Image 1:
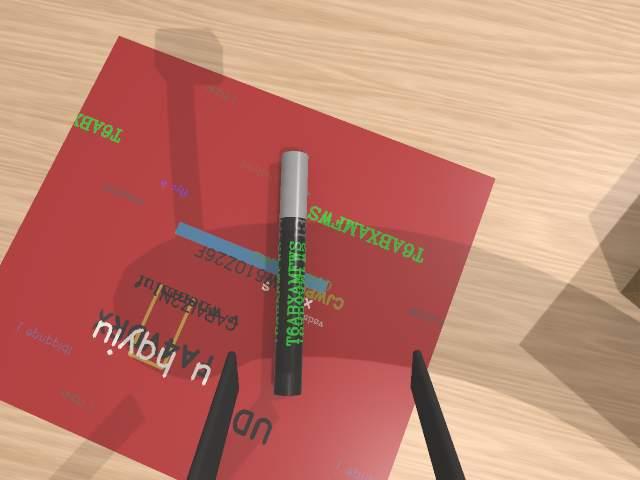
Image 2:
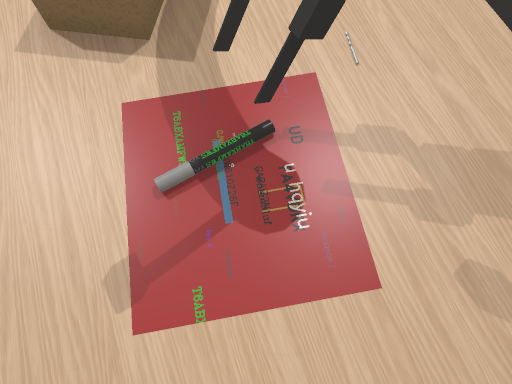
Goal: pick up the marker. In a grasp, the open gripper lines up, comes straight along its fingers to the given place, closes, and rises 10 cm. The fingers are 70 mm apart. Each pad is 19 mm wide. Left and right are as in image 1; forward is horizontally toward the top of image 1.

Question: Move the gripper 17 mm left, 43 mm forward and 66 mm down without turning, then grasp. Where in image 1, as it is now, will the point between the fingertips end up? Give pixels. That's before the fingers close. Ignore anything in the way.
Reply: [293, 275]

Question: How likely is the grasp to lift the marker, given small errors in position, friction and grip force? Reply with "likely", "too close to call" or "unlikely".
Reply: too close to call
